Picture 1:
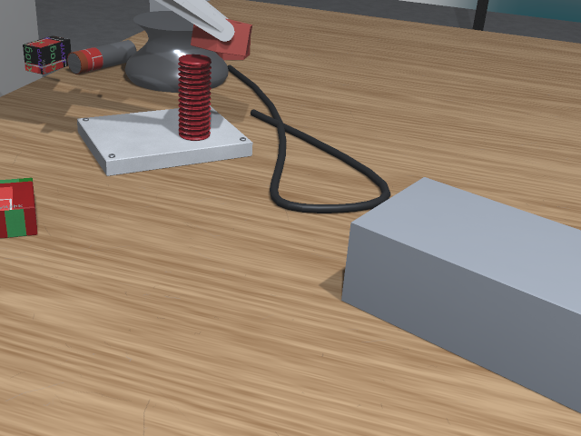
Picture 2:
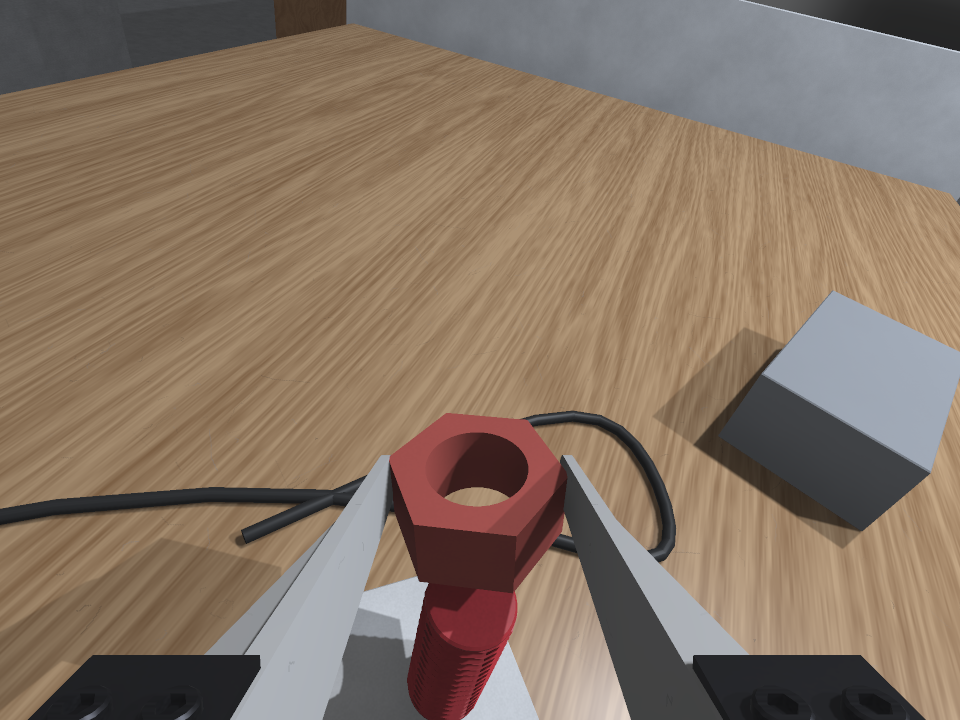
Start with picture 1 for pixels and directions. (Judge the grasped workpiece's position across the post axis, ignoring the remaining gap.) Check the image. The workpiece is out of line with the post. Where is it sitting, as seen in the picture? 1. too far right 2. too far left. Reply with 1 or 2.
1

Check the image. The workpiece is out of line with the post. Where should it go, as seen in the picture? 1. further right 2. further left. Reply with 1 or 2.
2

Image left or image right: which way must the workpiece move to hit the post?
Image left

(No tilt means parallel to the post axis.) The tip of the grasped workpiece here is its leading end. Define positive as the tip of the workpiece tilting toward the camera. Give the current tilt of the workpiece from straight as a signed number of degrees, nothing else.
9

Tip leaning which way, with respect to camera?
Toward the camera.

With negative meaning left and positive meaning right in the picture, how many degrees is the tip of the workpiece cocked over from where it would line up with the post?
-8°

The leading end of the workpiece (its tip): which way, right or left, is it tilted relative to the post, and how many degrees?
Left, 8°

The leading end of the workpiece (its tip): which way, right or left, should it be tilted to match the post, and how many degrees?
Right, 8°
